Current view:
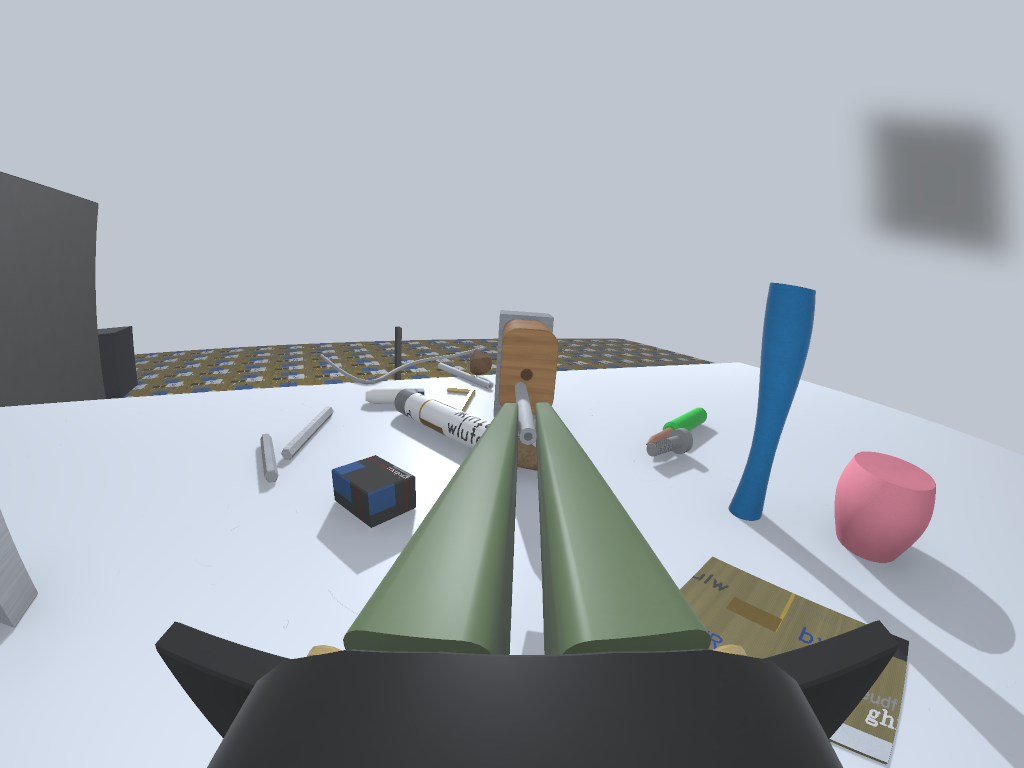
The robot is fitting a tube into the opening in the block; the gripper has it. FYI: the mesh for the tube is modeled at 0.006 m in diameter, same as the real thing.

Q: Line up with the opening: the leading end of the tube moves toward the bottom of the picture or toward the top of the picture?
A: up

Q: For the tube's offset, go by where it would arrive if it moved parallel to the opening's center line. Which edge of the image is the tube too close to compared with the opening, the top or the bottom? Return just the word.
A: bottom

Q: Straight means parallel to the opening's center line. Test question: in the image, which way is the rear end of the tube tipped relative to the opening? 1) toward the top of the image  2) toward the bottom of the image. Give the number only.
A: 1

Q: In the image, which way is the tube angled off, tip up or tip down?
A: Tip down

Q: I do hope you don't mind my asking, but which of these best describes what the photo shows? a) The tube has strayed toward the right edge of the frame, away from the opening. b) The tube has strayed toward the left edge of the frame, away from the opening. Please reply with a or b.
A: b

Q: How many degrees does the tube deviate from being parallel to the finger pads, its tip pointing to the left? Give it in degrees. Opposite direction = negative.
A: 2

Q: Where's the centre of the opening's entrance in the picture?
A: [526, 375]

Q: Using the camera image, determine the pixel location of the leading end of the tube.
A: [520, 387]

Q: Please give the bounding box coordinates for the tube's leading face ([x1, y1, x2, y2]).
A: [514, 382, 526, 392]

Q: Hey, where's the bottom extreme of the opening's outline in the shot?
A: [526, 380]

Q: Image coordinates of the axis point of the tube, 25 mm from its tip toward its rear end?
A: [522, 397]

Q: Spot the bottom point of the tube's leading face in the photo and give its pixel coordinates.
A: [520, 393]

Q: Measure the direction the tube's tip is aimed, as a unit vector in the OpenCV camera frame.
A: [-0.01, -0.19, 0.98]

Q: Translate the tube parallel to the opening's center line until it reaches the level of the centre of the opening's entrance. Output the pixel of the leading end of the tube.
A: [520, 386]

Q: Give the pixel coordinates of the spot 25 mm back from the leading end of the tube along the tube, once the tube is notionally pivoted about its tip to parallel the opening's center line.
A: [522, 401]
